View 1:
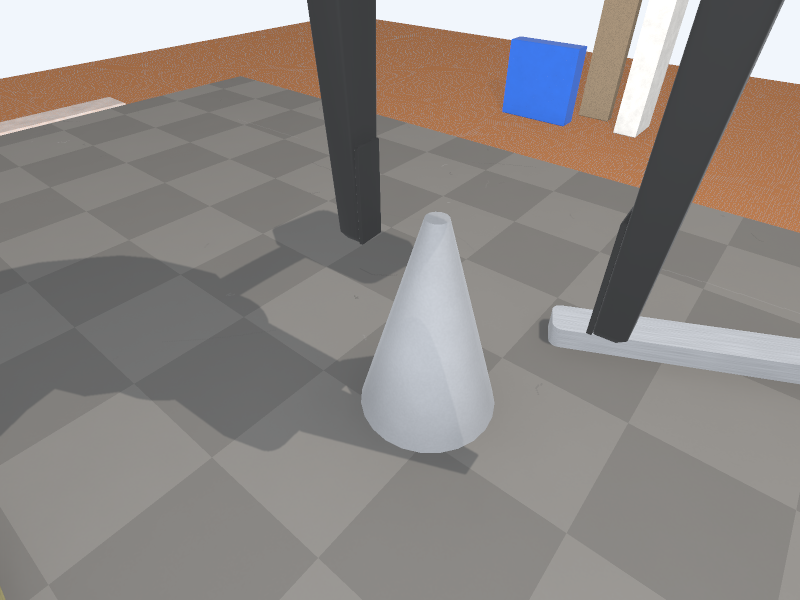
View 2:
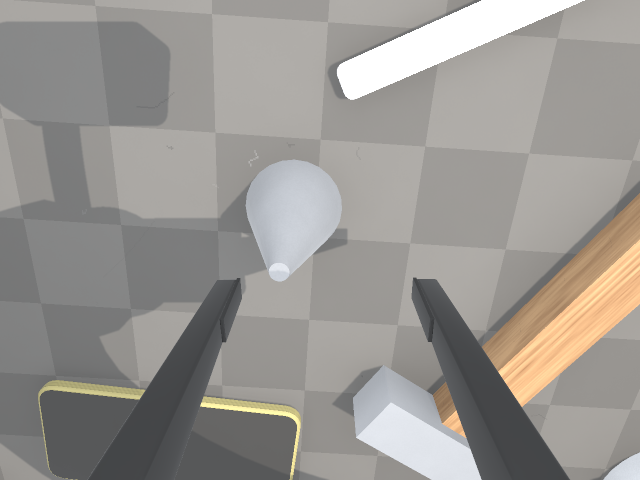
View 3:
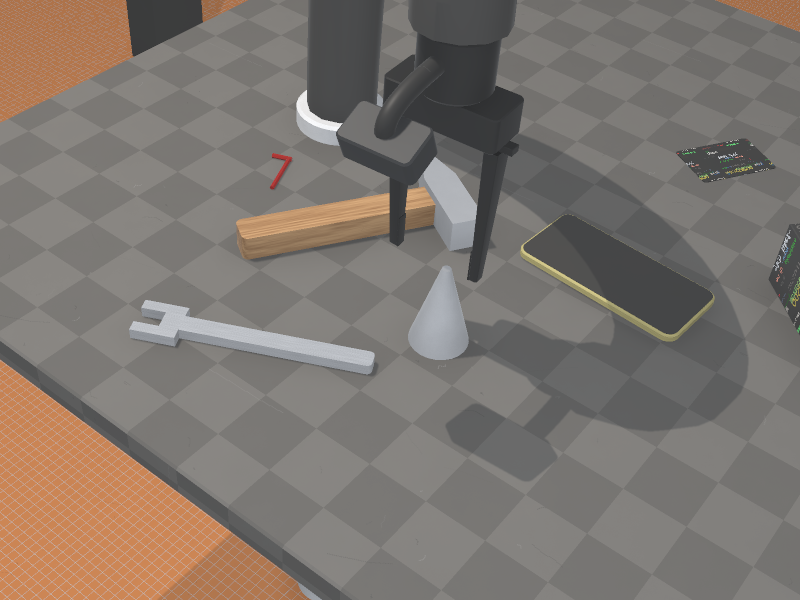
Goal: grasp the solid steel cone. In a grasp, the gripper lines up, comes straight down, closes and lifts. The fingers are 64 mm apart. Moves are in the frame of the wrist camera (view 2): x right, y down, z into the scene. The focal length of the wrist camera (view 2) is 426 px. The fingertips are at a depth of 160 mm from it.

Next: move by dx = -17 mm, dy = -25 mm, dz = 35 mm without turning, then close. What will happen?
It's held firmly, and lifts cleanly.

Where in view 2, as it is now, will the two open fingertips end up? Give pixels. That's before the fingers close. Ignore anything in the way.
(219, 224) and (358, 223)

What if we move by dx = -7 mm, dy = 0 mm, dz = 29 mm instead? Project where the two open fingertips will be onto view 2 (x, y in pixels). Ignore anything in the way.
(237, 280) and (381, 280)

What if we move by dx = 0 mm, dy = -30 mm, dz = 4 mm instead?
(243, 209) and (409, 208)

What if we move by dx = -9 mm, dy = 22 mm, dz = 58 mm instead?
(243, 317) and (368, 317)

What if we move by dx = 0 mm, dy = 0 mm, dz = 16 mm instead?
(248, 283) and (403, 283)

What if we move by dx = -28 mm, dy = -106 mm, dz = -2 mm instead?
(164, 4) and (336, 2)

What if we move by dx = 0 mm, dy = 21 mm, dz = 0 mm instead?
(241, 343) and (412, 343)

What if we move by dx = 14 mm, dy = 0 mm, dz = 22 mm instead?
(282, 282) and (433, 281)
